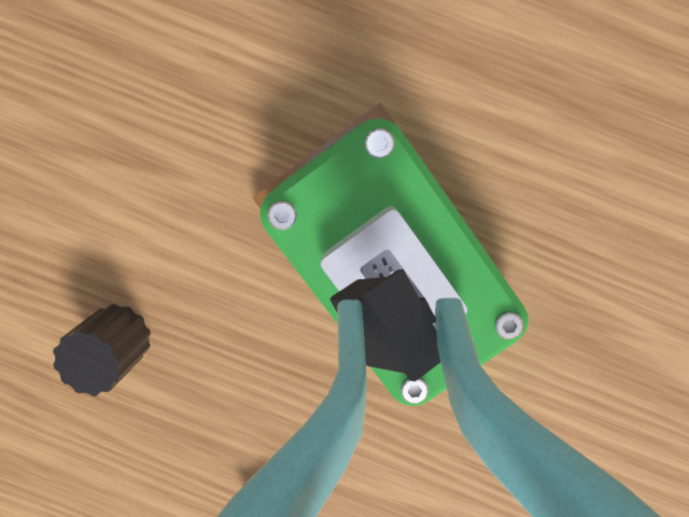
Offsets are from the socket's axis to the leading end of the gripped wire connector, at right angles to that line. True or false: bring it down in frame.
False
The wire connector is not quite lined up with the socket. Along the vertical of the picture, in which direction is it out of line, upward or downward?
Downward
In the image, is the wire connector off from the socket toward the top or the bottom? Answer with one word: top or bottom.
bottom
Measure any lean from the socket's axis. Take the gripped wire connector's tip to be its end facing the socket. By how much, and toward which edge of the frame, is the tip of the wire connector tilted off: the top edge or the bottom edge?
14° toward the bottom edge
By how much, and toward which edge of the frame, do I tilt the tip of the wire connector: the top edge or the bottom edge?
14° toward the top edge
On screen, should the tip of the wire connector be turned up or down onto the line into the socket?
up
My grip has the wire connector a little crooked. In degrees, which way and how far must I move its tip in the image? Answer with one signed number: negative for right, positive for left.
-23°
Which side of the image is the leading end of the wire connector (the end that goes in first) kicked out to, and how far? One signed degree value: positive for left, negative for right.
23°
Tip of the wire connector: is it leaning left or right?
Left.
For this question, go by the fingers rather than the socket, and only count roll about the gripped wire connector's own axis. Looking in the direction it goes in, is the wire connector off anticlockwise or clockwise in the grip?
anticlockwise
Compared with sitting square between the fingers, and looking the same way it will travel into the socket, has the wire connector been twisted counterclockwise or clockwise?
counterclockwise
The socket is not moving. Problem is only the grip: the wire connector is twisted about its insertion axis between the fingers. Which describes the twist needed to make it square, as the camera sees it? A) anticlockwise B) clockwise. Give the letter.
B
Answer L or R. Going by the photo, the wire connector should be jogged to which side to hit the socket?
R
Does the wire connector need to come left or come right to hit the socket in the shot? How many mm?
Right, 7.3 mm
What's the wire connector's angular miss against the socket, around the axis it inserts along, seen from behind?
8 degrees clockwise
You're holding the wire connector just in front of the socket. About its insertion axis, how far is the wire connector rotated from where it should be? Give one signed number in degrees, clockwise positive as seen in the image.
+8°
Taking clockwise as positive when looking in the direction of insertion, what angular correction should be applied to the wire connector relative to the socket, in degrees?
-8°
